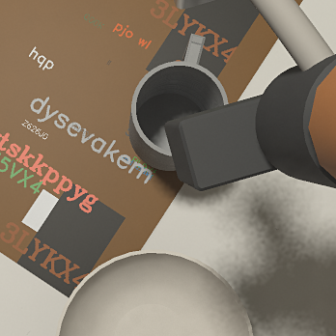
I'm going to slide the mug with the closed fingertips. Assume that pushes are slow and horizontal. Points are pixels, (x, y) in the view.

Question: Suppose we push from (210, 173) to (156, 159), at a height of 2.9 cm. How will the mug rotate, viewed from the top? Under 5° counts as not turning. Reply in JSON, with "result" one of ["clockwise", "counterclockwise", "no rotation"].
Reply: {"result": "clockwise"}
